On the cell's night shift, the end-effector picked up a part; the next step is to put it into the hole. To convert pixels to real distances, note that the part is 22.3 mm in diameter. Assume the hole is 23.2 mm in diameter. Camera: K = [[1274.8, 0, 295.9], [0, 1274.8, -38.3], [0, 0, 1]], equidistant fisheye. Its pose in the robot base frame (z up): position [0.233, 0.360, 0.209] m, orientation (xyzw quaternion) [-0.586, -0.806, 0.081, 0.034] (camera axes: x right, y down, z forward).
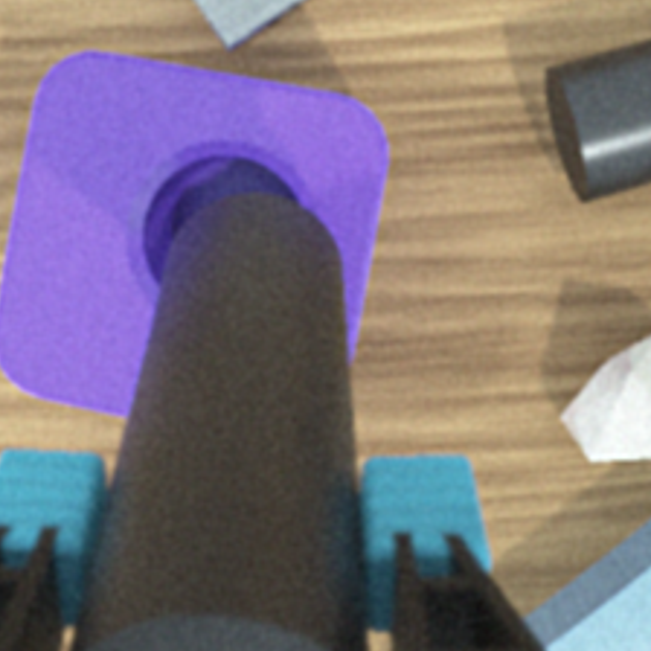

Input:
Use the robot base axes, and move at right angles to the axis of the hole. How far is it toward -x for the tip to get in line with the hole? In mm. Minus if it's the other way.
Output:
2.0
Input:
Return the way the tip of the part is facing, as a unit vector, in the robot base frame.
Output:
[-0.32, -0.14, -0.94]
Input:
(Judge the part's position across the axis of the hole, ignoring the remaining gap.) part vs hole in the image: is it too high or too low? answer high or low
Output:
low
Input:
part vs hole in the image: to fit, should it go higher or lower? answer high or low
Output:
high
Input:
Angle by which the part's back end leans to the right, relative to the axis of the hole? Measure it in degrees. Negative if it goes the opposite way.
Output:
2
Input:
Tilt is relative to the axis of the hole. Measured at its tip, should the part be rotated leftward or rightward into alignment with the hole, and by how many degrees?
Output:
Rightward, 2°
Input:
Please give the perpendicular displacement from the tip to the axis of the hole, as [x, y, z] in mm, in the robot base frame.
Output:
[-2.0, -6.3, 0.0]
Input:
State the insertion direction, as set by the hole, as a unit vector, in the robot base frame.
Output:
[0.00, 0.00, -1.00]
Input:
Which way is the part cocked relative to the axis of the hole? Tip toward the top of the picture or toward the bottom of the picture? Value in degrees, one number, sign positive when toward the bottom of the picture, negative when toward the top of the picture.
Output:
-20
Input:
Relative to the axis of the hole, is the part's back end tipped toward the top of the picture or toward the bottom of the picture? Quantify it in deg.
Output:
Down, 20°
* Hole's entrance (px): [223, 238]
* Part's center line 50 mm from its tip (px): [234, 500]
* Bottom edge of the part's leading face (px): [256, 353]
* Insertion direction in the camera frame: [0.04, 0.17, 0.98]
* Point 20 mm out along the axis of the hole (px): [207, 246]
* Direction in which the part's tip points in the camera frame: [0.01, -0.18, 0.98]
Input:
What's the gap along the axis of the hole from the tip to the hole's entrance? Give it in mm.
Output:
Hard to tell when looking along the axis: probably 2 to 20 mm. A look from the side would help.
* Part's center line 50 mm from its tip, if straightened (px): [213, 317]
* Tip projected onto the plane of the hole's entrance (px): [262, 267]
